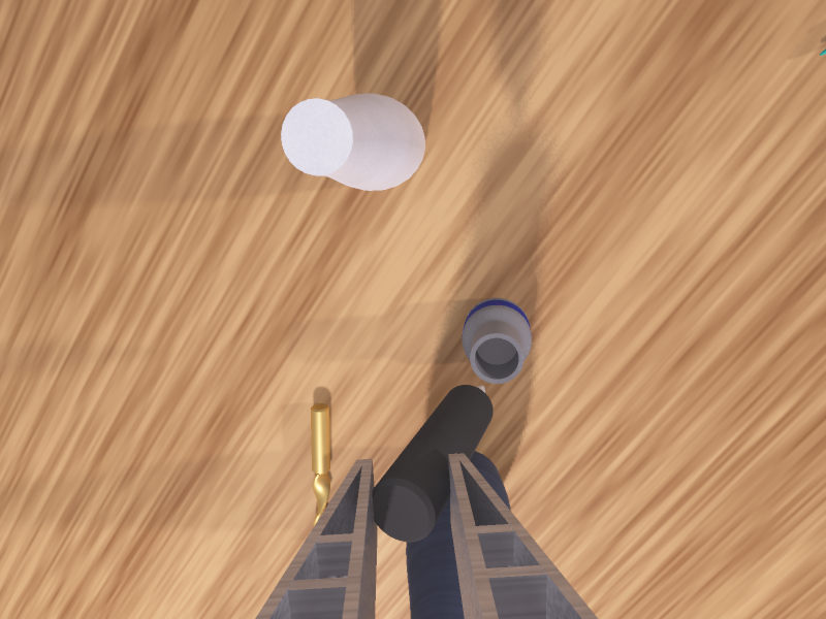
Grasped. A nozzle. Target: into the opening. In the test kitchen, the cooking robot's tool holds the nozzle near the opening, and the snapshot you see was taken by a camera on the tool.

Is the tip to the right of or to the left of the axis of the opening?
left
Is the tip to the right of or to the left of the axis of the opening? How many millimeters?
left, 5 mm
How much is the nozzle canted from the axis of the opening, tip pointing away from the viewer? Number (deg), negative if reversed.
0
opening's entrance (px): (496, 358)
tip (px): (481, 388)
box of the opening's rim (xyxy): [474, 338, 518, 379]
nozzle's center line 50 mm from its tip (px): (431, 464)
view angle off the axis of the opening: 19 degrees
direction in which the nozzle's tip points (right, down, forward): [0.35, -0.24, 0.91]
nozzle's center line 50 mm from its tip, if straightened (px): (476, 470)
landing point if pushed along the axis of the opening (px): (483, 358)
